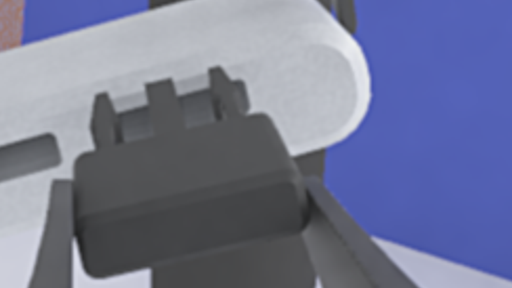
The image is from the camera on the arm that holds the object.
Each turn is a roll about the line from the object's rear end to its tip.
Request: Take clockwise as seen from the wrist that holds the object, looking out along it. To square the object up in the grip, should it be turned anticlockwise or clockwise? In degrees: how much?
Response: clockwise, 13°
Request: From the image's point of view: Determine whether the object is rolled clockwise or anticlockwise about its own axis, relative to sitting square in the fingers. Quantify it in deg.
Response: anticlockwise, 13°
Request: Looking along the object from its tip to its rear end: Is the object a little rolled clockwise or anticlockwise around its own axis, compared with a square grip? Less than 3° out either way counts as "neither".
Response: clockwise
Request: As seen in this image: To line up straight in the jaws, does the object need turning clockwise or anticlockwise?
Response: clockwise
